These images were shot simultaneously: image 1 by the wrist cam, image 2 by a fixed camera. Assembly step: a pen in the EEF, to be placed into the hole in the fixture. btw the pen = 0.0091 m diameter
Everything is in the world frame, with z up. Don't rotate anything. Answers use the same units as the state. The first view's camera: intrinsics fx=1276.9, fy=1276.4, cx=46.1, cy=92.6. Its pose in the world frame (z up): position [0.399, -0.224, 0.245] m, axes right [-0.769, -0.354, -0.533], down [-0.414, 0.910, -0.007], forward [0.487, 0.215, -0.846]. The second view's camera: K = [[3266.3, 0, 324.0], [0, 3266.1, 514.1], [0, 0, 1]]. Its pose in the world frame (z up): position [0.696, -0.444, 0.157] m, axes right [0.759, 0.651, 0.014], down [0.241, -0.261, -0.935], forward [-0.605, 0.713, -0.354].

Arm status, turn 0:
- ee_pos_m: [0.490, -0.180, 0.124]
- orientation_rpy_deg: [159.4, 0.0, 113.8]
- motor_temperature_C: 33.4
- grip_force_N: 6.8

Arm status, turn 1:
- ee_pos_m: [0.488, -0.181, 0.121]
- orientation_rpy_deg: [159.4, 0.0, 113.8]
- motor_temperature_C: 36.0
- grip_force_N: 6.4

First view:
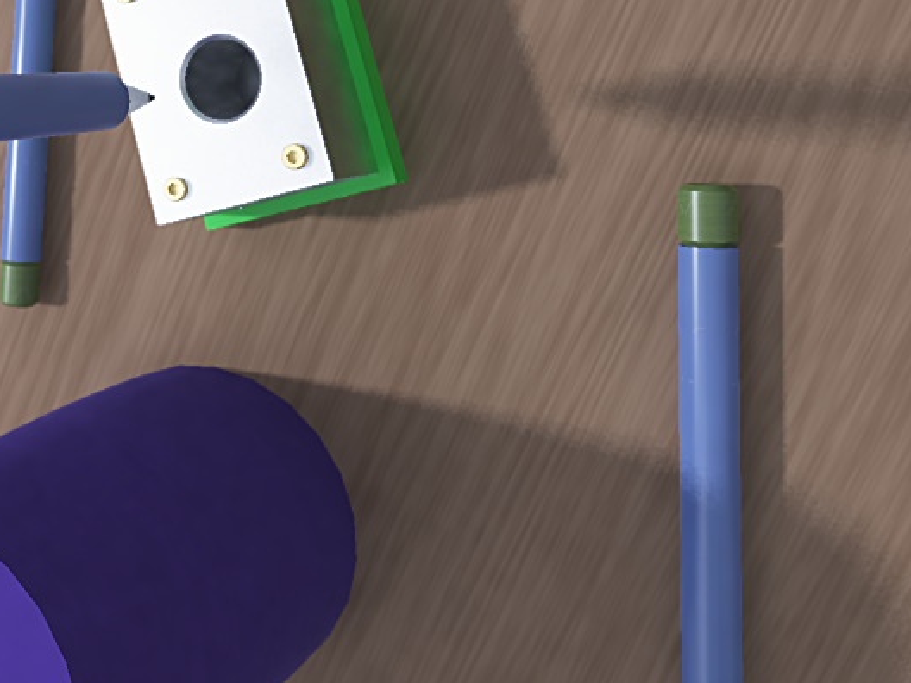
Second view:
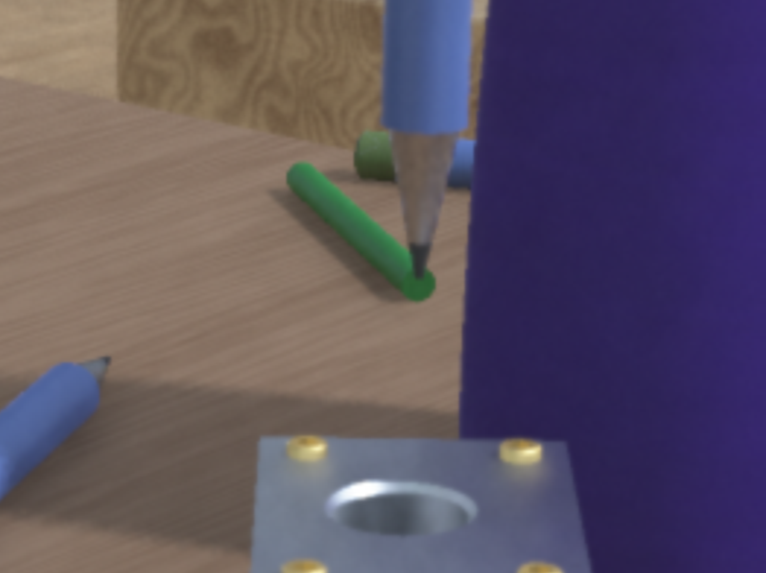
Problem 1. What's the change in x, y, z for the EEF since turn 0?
[-0.002, -0.001, -0.003]
